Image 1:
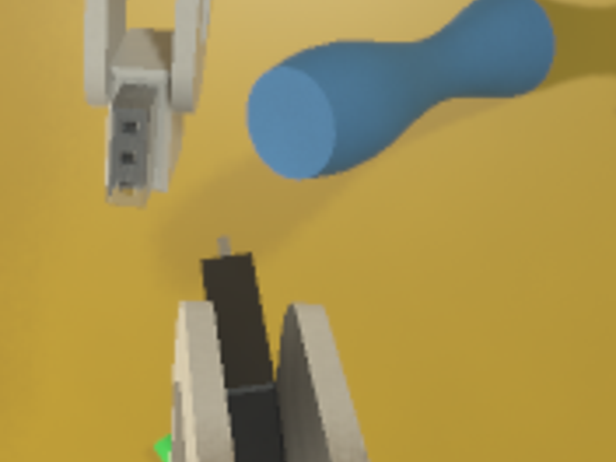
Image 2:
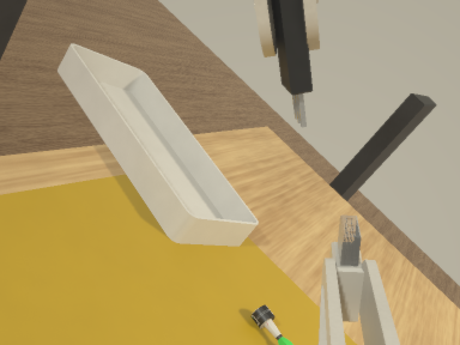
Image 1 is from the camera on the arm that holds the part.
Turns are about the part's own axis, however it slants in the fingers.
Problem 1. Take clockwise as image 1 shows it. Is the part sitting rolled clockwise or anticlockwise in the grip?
anticlockwise

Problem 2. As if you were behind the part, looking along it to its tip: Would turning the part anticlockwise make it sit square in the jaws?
no

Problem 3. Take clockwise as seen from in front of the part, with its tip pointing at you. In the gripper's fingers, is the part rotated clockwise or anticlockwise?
clockwise

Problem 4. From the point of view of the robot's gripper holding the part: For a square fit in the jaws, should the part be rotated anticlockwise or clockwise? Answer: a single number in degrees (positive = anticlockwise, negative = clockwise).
-11
